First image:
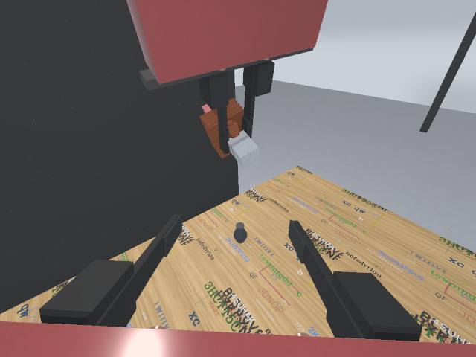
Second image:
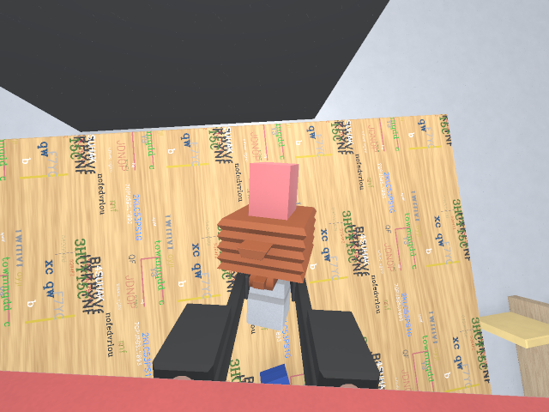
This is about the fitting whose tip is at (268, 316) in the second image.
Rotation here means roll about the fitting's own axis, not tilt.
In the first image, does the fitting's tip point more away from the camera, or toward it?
toward
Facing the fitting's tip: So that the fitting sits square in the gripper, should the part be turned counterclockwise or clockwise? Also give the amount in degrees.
clockwise, 14°
